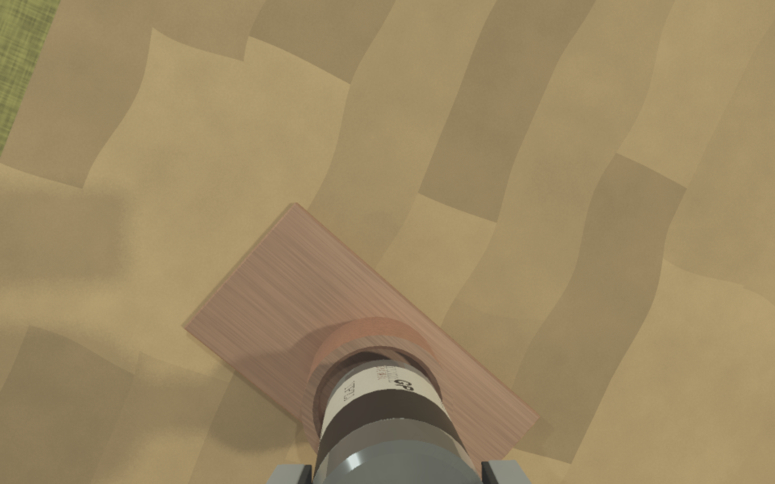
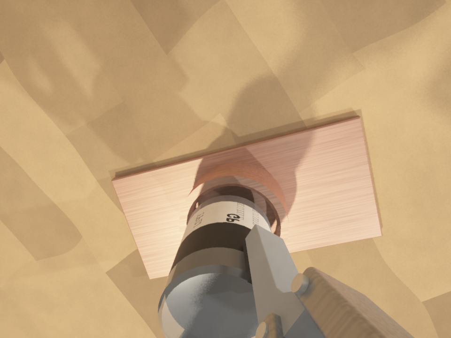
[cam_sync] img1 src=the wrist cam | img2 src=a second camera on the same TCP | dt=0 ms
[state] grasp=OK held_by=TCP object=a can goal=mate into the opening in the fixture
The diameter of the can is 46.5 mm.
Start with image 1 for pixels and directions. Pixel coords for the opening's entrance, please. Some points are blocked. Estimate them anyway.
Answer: [378, 409]
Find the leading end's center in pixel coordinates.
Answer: [383, 415]
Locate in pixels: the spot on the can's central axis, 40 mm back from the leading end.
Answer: [392, 473]
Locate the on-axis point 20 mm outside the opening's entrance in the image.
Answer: [381, 436]
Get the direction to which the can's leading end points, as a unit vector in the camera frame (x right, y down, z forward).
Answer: [-0.07, -0.01, 1.00]
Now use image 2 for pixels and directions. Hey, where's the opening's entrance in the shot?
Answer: [232, 228]
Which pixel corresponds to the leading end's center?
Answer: [229, 232]
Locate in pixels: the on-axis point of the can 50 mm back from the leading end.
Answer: [222, 290]
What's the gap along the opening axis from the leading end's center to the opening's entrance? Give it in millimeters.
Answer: 3.2 mm
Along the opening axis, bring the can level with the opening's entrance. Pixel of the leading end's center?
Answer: [229, 229]
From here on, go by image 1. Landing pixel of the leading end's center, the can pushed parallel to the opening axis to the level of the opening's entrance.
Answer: [382, 411]
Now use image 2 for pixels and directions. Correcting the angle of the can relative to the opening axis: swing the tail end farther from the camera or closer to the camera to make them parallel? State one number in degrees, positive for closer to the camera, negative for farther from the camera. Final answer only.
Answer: 1
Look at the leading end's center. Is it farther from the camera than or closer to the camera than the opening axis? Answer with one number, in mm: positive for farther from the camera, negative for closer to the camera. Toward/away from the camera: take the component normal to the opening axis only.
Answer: 1.4
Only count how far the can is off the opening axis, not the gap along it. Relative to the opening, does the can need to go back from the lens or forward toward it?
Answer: Forward toward the lens, 1.4 mm.
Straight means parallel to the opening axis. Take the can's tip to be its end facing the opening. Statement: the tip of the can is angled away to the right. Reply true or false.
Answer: false
